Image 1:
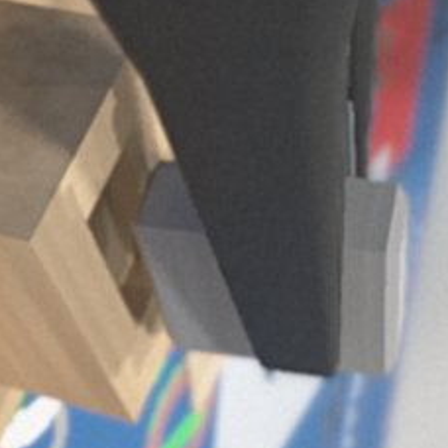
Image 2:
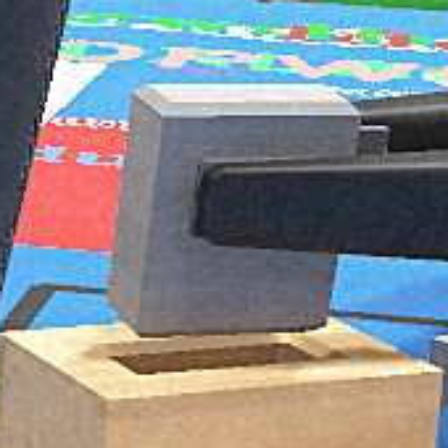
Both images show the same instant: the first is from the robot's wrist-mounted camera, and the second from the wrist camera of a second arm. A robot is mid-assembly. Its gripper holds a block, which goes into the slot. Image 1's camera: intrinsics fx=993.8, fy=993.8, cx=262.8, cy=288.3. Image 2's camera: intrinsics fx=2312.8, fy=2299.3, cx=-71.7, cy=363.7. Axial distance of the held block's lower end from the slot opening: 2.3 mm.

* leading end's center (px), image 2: (214, 323)
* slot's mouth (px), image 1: (139, 244)
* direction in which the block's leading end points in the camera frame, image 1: [-0.97, -0.12, 0.20]
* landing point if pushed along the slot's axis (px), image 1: (135, 253)
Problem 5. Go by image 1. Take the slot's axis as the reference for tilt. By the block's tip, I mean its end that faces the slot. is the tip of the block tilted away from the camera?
no
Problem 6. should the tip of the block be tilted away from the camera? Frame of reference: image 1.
yes
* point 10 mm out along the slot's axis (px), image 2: (226, 243)
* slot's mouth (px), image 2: (218, 351)
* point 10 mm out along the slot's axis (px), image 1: (243, 268)
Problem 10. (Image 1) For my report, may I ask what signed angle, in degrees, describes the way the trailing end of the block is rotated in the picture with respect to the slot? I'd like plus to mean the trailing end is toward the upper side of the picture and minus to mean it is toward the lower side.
+6.4°
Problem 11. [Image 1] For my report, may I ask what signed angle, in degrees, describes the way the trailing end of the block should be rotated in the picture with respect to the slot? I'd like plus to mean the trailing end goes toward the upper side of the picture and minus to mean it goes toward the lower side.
-6.4°
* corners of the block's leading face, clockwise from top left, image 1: (148, 174), (180, 289), (166, 334), (131, 222)
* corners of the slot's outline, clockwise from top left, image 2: (101, 346), (288, 332), (335, 355), (143, 371)
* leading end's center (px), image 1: (158, 259)
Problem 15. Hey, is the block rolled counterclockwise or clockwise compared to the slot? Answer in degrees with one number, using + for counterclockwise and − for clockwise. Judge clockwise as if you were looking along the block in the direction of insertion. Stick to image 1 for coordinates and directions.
-5.2
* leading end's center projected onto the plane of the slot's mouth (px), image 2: (212, 348)
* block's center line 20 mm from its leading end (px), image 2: (245, 110)
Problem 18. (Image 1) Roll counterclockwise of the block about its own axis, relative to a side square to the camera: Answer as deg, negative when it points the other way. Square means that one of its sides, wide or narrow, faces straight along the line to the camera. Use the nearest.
-35.4
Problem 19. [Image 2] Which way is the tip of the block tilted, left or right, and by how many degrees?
Left, 3.6 degrees
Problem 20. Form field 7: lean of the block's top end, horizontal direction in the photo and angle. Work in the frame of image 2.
Right, 3.6°
